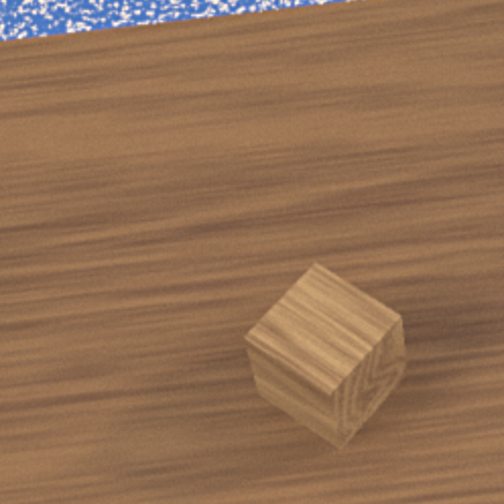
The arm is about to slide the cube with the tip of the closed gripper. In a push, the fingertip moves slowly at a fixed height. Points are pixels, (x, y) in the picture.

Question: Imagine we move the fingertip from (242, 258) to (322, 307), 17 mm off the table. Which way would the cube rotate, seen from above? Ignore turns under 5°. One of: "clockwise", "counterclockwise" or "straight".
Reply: clockwise
